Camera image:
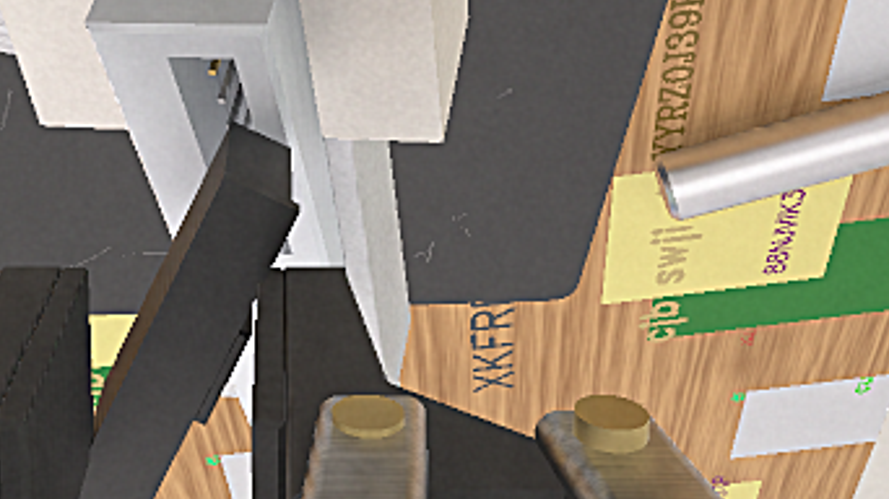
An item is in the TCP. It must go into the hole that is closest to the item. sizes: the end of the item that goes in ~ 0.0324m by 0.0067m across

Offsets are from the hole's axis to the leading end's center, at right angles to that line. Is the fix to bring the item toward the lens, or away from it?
Toward the lens, 5.4 mm.
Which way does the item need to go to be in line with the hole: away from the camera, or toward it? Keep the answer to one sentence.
It needs to go toward the camera.
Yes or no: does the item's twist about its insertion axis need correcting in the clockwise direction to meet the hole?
No
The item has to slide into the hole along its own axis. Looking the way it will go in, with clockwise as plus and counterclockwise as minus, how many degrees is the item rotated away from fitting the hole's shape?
+32.7°
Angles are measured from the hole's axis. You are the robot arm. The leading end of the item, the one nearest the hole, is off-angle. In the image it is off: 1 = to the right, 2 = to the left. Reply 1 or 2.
2
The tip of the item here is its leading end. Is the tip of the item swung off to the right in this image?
No.
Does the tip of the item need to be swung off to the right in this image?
Yes.
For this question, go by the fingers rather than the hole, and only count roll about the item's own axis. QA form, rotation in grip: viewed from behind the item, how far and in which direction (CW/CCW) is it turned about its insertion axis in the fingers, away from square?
25.7° CW
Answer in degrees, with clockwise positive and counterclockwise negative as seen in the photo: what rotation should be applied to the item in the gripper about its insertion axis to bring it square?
-25.7°
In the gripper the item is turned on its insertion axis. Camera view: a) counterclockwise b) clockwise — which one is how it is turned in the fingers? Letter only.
b
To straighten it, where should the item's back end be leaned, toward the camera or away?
It should be leaned away from the camera.
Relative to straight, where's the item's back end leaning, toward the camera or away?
It's leaning toward the camera.
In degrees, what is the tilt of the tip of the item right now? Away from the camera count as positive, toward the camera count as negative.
+36.7°
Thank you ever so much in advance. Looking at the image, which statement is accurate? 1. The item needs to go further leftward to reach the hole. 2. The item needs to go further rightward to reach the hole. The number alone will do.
2
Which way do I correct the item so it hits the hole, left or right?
right
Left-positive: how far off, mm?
0.8 mm
